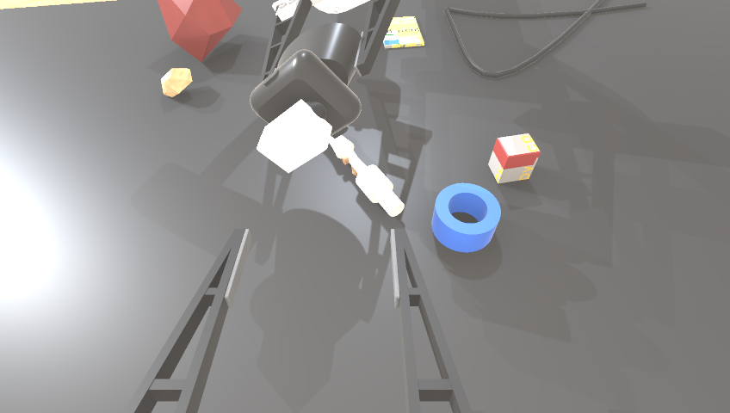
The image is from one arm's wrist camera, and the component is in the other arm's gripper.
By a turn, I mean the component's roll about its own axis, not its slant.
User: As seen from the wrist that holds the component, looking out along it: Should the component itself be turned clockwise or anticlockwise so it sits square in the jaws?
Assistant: anticlockwise

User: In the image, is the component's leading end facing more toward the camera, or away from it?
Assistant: toward
